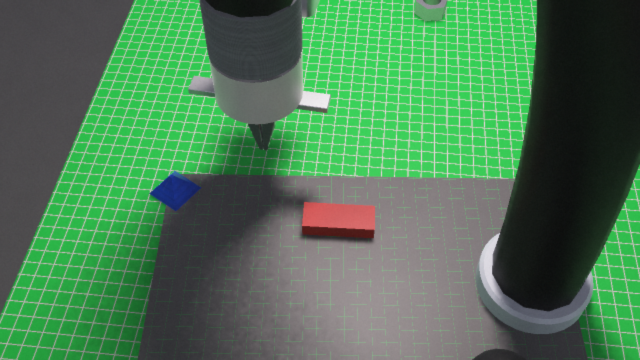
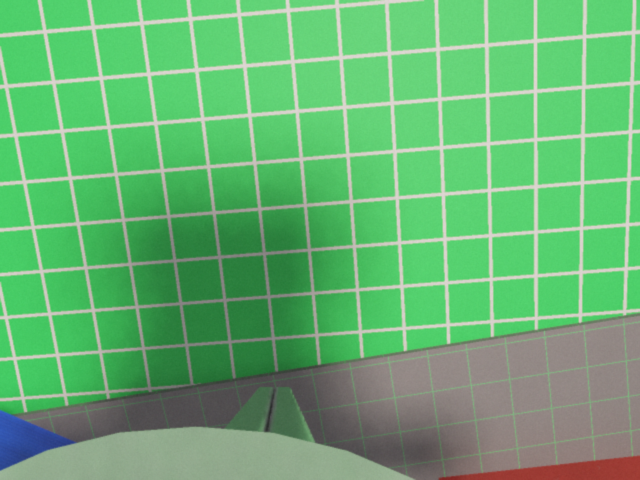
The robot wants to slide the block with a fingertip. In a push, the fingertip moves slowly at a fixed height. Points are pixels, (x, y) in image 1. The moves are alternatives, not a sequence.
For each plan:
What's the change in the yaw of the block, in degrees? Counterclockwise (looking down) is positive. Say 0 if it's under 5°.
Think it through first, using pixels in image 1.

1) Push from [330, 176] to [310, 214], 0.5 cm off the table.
Center of mass: [338, 220]
Looking along the push, its line passes 2.5 cm right of the center of mass.
Pushing on the right turns it counterclockwise.
Answer: 18

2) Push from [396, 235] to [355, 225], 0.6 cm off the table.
Center of mass: [338, 220]
The line of the push goes through the center of mass.
That leaves almost no lever to turn it.
Answer: 0

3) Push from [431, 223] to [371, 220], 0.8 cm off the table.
Center of mass: [338, 220]
The line of the push goes through the center of mass.
That leaves almost no lever to turn it.
Answer: 0
